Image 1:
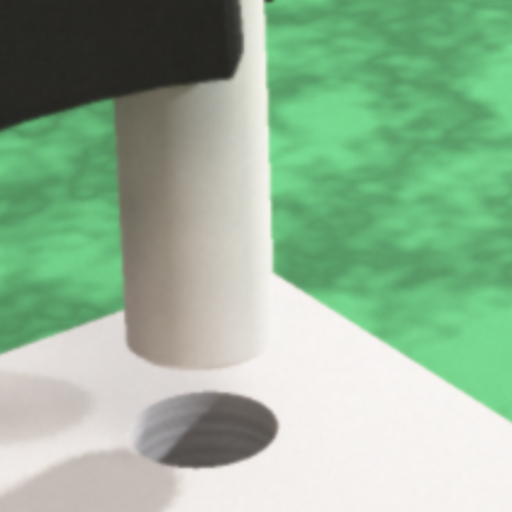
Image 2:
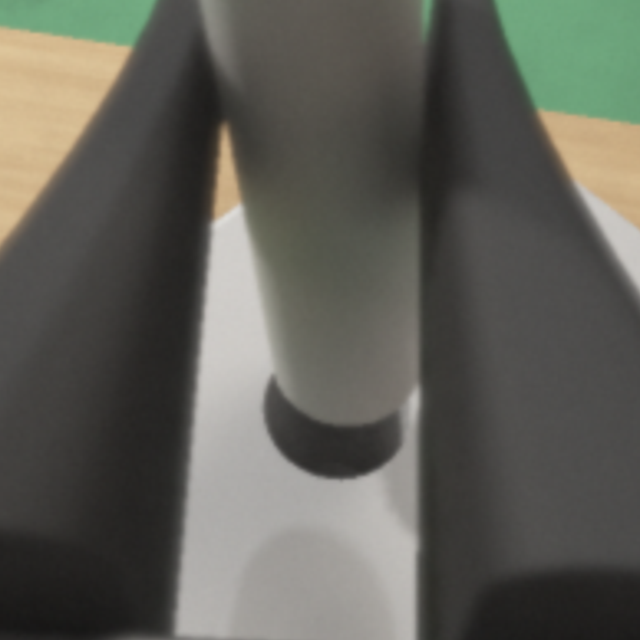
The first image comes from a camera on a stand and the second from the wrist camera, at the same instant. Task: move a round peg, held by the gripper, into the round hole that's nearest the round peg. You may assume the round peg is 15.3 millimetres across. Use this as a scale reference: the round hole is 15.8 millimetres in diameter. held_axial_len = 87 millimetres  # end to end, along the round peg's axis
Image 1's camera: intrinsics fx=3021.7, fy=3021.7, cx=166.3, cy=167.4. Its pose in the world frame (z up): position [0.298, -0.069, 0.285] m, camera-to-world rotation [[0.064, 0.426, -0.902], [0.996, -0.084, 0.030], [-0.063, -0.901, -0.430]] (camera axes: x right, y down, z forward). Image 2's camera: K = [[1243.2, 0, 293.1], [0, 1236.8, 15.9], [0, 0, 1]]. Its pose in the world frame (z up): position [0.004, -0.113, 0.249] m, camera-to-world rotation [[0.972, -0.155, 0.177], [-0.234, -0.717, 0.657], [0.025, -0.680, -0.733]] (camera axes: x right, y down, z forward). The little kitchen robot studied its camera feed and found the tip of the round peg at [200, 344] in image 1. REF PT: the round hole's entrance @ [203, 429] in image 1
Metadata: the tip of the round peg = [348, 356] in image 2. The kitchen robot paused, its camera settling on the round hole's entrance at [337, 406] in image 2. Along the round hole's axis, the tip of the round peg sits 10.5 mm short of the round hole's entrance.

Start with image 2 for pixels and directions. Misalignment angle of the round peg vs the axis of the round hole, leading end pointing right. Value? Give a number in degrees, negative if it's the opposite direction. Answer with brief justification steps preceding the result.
Leading end at [348, 356]
50 mm back along its center line: [315, 17]
If it were straight, that would be at [389, 17]
The difference has a component of 74.1 px left
At about 14.21 px/mm, that's 74.1 / 14.21 = 5.2 mm
Its tail end leans asin(5.2 / 50) = 6° that way, so its leading end points right
Answer: 6
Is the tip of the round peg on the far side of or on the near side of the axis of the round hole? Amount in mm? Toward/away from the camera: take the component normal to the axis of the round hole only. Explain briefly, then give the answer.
Image 2: leading end at [348, 356], round hole at [337, 406]
Image 1: leading end at [200, 344], round hole at [203, 429]
Let g be the gap along the axis, d the offset away from image 2's camera, and s the offset to the right in image 2
s ≈ 0.6 mm
In image 2 it looks 5.0 mm out along the axis: 0.43 g + 0.9 d = 5.0
In image 1 it looks 8.7 mm out along the axis: 0.86 g - 0.16 d - 0.48 s = 8.7
Solving: g = 10.5 mm, d = 0.5 mm
Answer: 0.5 mm to the far side
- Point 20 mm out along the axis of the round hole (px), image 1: [192, 259]
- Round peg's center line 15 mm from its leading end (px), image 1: [194, 207]
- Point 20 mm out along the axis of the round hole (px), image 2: [347, 311]
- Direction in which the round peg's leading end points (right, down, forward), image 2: [0.08, 0.68, 0.73]
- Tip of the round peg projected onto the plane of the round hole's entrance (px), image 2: [343, 403]
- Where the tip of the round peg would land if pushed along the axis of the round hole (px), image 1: [206, 432]
